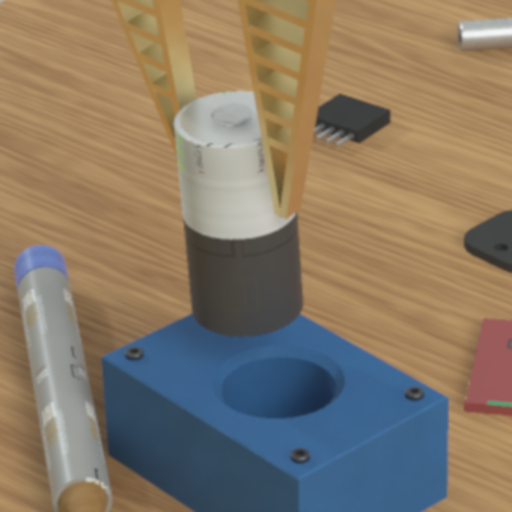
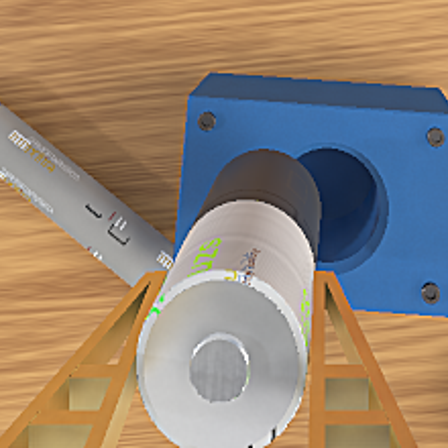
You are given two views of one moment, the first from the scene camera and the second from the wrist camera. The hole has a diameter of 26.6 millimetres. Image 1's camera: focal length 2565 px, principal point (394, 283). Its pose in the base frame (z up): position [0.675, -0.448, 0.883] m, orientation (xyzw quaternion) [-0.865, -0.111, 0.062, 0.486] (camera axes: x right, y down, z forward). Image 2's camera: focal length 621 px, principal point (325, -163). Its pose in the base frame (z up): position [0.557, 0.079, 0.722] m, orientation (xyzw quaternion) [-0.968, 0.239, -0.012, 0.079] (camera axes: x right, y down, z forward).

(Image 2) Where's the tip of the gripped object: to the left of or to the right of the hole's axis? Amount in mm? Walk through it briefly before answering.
Tip at (264, 207), hole at (326, 207)
Gap along the axis ≈ 11.9 mm
Pushed straight in, it lands at (269, 187)
Its miss has a component of 59.7 px left
Scale that way ≈ 4.04 px/mm
Offset = 59.7 / 4.04 = 14.8 mm
=> left, 14.8 mm

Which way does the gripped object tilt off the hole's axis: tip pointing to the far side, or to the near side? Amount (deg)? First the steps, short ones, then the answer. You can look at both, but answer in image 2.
If it were straight, the gripped object would be seen about 22° from end-on
It's seen about 25° from end-on
Its tail end leans 25 - 22 = 3° to the far side, so its tip points to the near side
=> near side, 3°

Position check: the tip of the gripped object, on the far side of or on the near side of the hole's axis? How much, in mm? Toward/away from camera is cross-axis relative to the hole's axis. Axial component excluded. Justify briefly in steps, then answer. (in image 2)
Image 2: tip at (264, 207), hole at (326, 207)
Image 1: tip at (247, 307), hole at (278, 381)
Let g be the gap along the axis, d the offset away from image 2's camera, and s the offset to the right in image 2
s ≈ -14.8 mm
In image 2 it looks 0.5 mm out along the axis: 0.37 g + 0.92 d + 0.1 s = 0.5
In image 1 it looks 17.3 mm out along the axis: 0.83 g - 0.33 d - 0.44 s = 17.3
Solving: g = 11.9 mm, d = -2.7 mm
=> near side, 2.7 mm

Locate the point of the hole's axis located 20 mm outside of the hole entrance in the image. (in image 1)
(276, 307)

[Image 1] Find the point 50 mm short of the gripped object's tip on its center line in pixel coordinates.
(232, 117)

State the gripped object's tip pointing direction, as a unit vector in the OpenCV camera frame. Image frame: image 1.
[0.04, 0.85, 0.53]

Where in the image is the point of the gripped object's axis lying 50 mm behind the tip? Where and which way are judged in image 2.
(220, 364)

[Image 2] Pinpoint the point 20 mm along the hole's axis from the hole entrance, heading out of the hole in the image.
(325, 247)

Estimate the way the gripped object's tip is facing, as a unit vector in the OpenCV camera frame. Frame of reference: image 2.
[0.03, 0.12, 0.99]

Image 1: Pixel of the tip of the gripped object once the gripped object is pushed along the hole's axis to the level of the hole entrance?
(249, 350)
